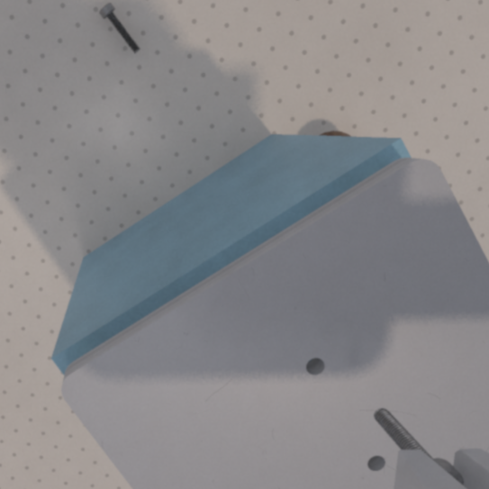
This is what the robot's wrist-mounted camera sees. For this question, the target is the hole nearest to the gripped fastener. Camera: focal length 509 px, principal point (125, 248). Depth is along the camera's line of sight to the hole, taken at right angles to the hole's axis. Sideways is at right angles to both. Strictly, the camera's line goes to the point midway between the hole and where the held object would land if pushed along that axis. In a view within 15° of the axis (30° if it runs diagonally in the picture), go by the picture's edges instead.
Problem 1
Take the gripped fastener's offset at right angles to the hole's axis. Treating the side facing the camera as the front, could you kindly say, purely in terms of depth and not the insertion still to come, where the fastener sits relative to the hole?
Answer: Behind it
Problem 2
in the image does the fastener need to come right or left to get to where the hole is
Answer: left
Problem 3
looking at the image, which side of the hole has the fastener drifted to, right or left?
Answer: right
